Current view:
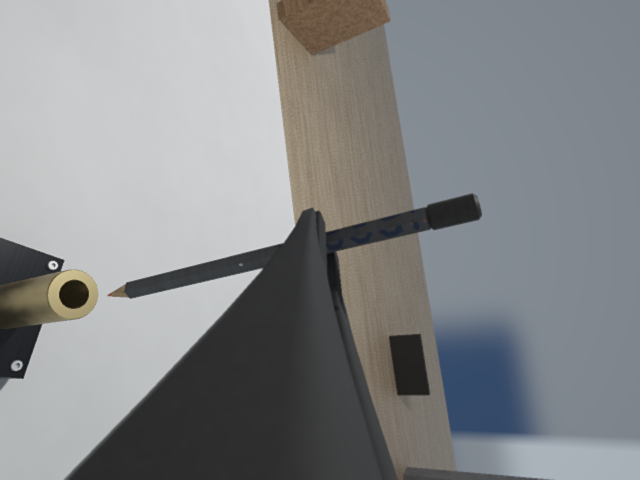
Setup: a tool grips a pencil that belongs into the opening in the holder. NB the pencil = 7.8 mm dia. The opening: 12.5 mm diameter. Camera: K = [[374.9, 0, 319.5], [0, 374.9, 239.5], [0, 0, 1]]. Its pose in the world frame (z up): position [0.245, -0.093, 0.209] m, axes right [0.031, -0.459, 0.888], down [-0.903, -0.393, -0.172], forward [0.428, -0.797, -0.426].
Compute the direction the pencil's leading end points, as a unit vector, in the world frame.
[-0.09, 0.06, -0.99]

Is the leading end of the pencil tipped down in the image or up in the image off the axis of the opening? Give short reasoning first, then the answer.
Leading end at [108, 295]
50 mm back along its center line: [207, 271]
If it were straight, that would be at [200, 279]
The difference has a component of 7.1 px up in the image
At about 2.8 px/mm, that's 7.1 / 2.8 = 2.5 mm
Its tail end leans asin(2.5 / 50) = 3° that way, so its leading end points down in the image
Final answer: down

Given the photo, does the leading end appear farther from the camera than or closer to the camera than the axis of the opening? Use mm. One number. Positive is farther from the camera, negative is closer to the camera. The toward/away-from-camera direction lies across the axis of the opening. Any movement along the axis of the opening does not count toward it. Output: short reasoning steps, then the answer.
Leading end at [108, 295], opening at [74, 294]
Gap along the axis ≈ 18.9 mm
Pushed straight in, it lands at [79, 300]
Its miss has a component of 4.2 px farther from the camera
Scale that way ≈ 2.4 px/mm
Offset = 4.2 / 2.4 = 1.8 mm
Final answer: 1.8

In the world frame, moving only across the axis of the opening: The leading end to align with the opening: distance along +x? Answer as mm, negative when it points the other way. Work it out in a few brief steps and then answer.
Move down in the image ≈ -2.9 mm, along [-0.90, -0.43, 0.00]
Move farther from the camera ≈ -1.7 mm, along [0.43, -0.90, 0.00]
x: -2.9 × -0.9 + -1.7 × 0.43 = 1.9 mm
Final answer: 1.9

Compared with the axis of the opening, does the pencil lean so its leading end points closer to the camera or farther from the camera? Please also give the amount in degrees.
5 degrees closer

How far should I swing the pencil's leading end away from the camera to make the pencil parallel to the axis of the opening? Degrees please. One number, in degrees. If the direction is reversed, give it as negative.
5

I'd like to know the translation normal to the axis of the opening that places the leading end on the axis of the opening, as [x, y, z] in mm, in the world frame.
[1.9, 2.8, 0.0]

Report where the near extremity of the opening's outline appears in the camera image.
[59, 296]

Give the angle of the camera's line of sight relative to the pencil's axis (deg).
40

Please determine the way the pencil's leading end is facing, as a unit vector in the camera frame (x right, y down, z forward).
[-0.91, 0.22, 0.34]

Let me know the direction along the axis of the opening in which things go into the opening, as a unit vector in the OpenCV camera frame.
[-0.89, 0.17, 0.43]

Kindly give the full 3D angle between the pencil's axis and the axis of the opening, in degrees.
6
